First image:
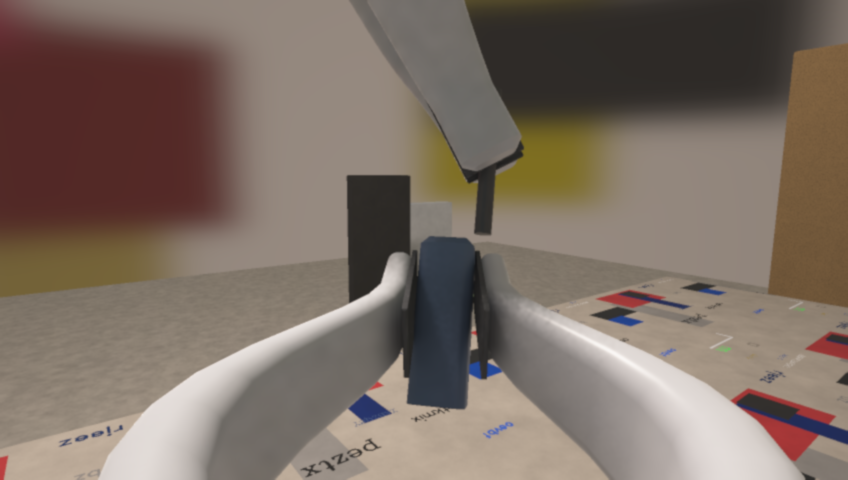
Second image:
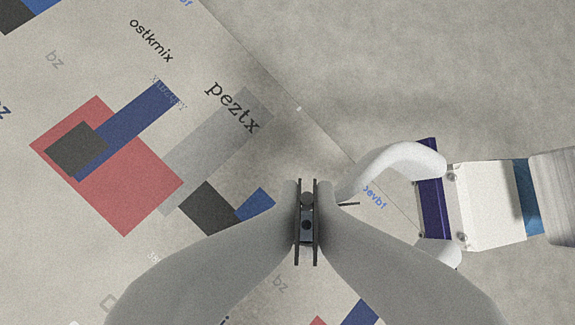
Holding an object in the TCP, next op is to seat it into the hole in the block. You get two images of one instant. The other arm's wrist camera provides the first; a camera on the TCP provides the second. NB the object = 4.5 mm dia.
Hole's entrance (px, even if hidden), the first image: [450, 241]
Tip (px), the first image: [482, 234]
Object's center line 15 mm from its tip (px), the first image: [486, 178]
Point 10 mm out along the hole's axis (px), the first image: [453, 205]
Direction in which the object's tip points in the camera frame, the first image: [-0.09, 0.99, -0.14]
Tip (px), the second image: [306, 206]
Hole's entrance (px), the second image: [306, 224]
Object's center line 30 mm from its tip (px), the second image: [306, 200]
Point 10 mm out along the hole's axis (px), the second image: [303, 225]
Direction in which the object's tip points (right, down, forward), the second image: [0.06, 0.20, 0.98]
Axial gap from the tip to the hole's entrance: 2 mm
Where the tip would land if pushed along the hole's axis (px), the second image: [307, 206]
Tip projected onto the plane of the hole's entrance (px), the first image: [482, 242]

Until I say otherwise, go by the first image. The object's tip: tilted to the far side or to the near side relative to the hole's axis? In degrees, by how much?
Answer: Far side, 7°

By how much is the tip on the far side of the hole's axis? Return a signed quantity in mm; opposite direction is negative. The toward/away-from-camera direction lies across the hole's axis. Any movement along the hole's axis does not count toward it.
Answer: -1

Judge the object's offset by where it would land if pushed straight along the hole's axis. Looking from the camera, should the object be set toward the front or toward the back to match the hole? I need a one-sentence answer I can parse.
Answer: It should be set toward the back.
